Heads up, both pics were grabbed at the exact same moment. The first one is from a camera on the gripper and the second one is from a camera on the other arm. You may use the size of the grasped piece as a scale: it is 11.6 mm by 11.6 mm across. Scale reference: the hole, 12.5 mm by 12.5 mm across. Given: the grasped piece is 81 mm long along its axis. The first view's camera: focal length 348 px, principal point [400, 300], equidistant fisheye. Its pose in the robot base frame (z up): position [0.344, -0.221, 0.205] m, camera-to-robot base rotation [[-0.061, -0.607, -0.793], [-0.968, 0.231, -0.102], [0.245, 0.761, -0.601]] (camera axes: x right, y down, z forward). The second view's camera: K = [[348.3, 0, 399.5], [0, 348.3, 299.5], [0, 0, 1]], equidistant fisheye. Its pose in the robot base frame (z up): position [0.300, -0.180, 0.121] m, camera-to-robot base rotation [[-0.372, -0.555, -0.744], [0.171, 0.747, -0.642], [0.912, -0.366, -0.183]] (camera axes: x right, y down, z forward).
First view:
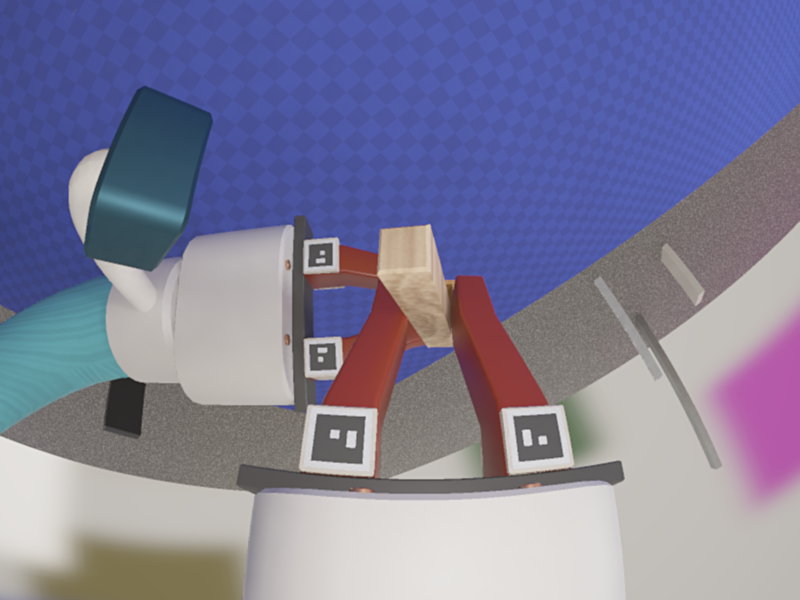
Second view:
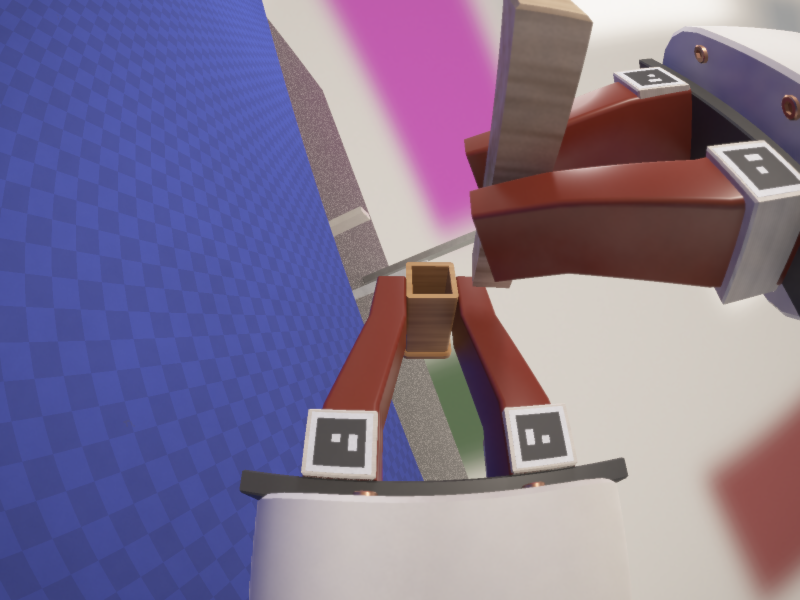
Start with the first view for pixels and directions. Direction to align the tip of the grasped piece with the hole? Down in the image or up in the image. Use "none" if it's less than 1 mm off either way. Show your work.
Tip at [441, 334], hole at [440, 297]
Gap along the axis ≈ 5.6 mm
Pushed straight in, it lands at [439, 336]
Its miss has a component of 39.2 px down in the image
Scale that way ≈ 2.14 px/mm
Offset = 39.2 / 2.14 = 18.3 mm
Final answer: Up
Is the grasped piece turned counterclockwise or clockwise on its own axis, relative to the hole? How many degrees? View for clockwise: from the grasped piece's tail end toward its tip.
6° clockwise
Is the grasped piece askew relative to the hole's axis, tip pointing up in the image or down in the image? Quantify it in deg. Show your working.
Tip at [441, 334]
50 mm back along its center line: [424, 295]
If it were straight, that would be at [466, 303]
The difference has a component of 9.7 px up in the image
At about 3.25 px/mm, that's 9.7 / 3.25 = 3.0 mm
Its tail end leans asin(3.0 / 50) = 3° that way, so its tip points down in the image
Final answer: 3° down
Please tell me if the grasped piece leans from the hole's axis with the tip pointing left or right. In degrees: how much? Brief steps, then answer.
Tip at [441, 334]
50 mm back along its center line: [424, 295]
If it were straight, that would be at [466, 303]
The difference has a component of 41.2 px left
At about 3.32 px/mm, that's 41.2 / 3.32 = 12.4 mm
Its tail end leans asin(12.4 / 50) = 14° that way, so its tip points right
Final answer: 14° right
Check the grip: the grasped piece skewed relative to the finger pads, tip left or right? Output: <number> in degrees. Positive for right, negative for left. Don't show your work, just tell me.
+13
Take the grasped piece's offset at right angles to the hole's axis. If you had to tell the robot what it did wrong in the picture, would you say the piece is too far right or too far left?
I'd say it's too far left.
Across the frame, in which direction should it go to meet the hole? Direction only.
right
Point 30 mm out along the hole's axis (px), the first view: [451, 275]
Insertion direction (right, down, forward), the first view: [-0.04, 0.27, 0.96]
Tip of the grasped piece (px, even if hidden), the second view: [490, 272]
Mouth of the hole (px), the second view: [431, 279]
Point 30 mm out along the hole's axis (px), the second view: [438, 201]
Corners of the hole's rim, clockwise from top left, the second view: [411, 265], [448, 265], [452, 293], [412, 293]
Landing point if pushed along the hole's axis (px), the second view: [486, 284]
